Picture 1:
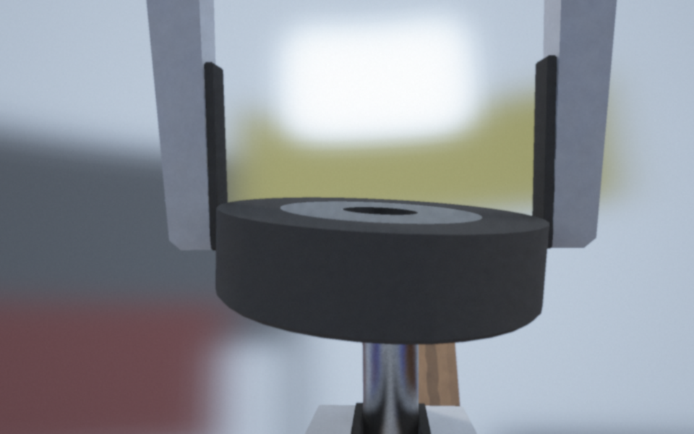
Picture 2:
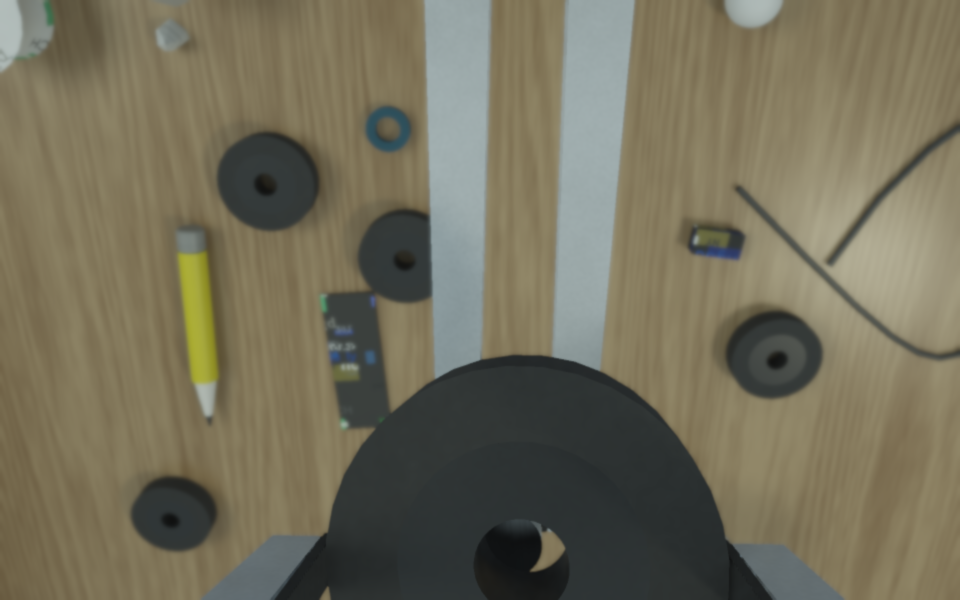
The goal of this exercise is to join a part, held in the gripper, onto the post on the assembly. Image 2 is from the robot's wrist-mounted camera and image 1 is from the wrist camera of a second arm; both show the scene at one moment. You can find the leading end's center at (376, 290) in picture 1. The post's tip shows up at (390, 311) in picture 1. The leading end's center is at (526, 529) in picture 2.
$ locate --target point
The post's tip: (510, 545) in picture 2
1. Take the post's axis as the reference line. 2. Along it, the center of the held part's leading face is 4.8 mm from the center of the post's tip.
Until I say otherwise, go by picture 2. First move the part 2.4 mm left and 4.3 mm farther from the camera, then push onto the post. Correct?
No. Tilt the part's tail end 3 degrees right, pivoting on its leading end. Then make that move, and guide it straight on.
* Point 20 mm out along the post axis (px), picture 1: (389, 197)
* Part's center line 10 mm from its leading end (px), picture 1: (379, 231)
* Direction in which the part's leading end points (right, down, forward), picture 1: [-0.04, 0.99, 0.10]
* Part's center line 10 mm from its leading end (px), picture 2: (522, 556)
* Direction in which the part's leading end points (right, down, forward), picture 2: [0.11, -0.03, 0.99]
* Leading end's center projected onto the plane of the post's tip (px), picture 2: (526, 518)
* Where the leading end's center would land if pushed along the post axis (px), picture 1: (376, 319)
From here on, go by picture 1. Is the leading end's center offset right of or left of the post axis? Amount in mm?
Left, 2.3 mm
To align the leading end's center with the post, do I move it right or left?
Right
